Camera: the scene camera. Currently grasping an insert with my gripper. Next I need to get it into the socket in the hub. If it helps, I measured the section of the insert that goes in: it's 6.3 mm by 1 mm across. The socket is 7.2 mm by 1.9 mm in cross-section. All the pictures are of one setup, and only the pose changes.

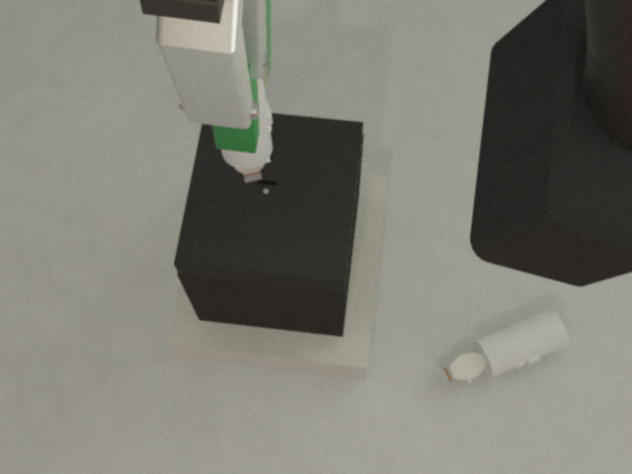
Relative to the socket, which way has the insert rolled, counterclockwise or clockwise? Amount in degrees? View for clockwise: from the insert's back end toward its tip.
counterclockwise, 20 deg
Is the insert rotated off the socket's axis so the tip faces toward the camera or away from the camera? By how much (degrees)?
toward, 1 deg
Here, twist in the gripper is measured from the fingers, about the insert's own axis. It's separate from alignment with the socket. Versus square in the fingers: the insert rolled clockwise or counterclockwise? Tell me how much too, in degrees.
counterclockwise, 20 deg
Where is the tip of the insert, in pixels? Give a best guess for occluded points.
x=253, y=179
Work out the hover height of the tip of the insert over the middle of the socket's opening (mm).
3.6 mm

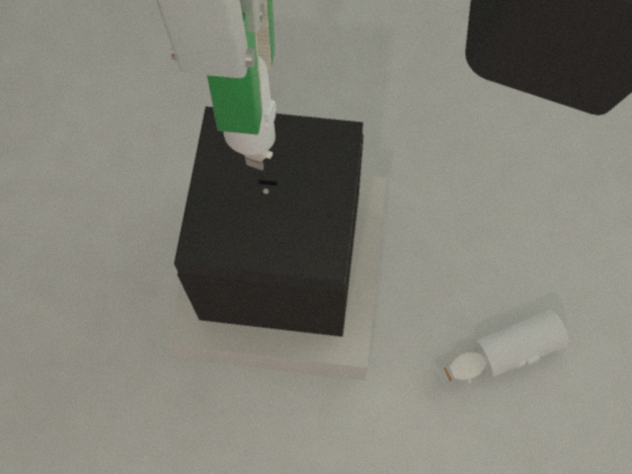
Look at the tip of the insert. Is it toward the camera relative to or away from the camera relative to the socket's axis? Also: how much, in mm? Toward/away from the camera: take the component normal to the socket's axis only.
away, 0.7 mm
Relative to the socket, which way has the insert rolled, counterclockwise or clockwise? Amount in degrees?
clockwise, 15 deg
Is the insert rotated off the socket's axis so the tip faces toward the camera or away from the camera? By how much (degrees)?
0 deg
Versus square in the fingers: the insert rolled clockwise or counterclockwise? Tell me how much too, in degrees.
clockwise, 15 deg
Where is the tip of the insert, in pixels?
x=255, y=166
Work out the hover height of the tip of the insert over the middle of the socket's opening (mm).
13.0 mm

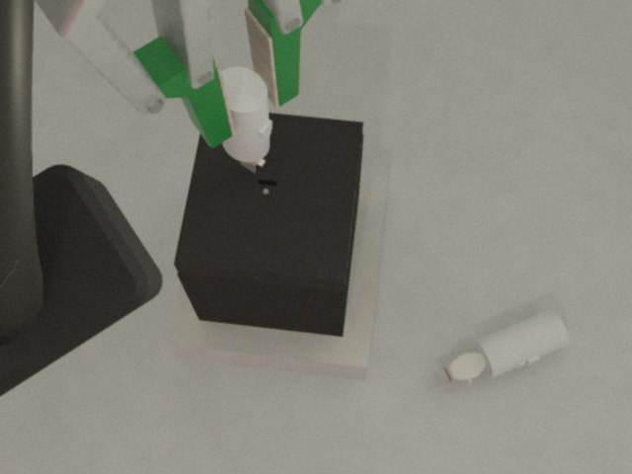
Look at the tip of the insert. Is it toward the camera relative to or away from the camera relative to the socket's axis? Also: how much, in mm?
away, 7.3 mm
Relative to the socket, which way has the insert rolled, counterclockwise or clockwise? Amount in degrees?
clockwise, 27 deg
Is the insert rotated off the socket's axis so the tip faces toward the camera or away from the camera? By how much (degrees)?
away, 5 deg
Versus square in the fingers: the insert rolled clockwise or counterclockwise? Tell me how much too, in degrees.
counterclockwise, 21 deg
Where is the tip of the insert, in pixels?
x=248, y=167
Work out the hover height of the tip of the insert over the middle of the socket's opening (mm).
0.4 mm

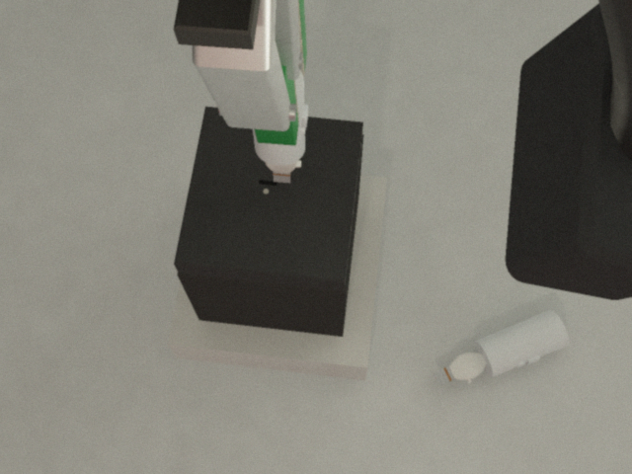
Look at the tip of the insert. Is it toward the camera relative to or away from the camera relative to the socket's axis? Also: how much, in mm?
toward, 1.1 mm
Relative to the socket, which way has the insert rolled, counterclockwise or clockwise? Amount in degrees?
counterclockwise, 1 deg
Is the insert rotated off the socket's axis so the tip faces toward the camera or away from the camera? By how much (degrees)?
toward, 4 deg
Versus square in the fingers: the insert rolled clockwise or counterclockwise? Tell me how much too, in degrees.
0 deg
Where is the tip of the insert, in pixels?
x=282, y=181
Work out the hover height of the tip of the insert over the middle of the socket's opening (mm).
1.7 mm
